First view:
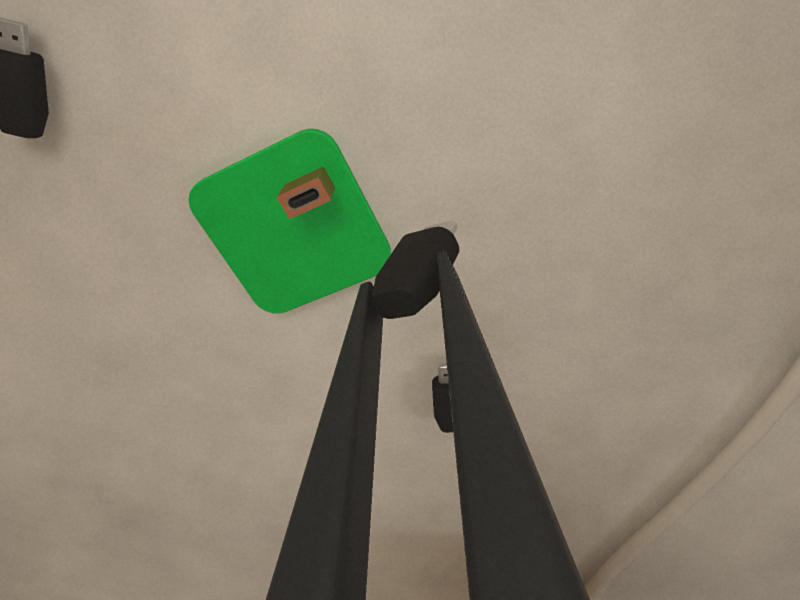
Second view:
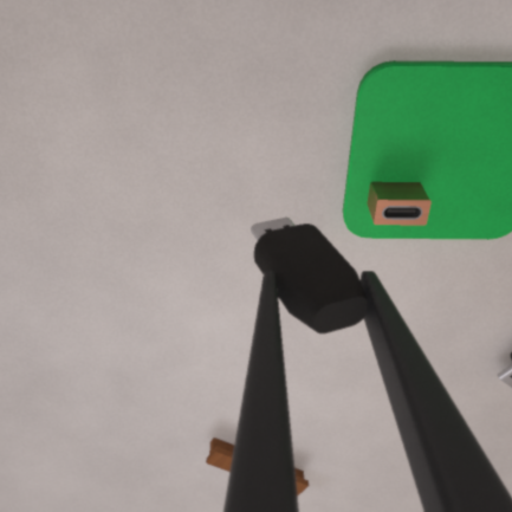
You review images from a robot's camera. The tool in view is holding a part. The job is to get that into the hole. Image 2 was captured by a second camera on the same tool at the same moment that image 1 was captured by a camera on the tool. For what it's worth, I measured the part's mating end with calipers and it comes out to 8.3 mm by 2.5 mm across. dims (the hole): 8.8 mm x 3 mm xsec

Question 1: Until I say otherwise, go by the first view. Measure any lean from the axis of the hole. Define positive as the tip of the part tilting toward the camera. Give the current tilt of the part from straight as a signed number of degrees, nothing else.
13.4
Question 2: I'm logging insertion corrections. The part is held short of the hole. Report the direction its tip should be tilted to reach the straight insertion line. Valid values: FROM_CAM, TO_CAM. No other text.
FROM_CAM
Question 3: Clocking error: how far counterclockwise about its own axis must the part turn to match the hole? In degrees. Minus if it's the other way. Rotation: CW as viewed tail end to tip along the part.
-0.5
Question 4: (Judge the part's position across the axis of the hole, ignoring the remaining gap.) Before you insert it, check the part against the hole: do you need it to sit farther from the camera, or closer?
Farther
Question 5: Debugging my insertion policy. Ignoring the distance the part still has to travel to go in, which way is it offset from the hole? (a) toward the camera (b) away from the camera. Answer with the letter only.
a
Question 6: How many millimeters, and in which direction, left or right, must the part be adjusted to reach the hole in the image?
32.8 mm, left
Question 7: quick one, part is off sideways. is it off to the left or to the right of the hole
to the right
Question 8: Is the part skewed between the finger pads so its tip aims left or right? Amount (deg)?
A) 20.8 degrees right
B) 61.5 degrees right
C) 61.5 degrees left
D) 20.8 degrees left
A
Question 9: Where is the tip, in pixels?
(440, 228)
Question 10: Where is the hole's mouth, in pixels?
(303, 198)
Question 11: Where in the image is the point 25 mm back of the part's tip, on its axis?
(399, 297)
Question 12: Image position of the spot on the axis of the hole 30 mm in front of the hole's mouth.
(277, 249)
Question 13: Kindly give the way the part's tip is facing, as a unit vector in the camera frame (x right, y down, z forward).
[0.36, -0.60, 0.71]
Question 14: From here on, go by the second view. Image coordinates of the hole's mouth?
(402, 212)
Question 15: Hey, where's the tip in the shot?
(270, 225)
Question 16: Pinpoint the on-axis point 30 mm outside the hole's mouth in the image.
(438, 293)
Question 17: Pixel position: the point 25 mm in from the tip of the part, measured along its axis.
(334, 306)
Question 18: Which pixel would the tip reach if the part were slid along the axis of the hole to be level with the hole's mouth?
(266, 166)
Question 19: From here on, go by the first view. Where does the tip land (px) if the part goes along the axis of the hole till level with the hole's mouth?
(437, 188)
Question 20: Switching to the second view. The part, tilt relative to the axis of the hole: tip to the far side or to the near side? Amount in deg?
near side, 7.4 degrees
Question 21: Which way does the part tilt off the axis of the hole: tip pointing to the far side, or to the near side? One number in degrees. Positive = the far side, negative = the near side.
-7.4
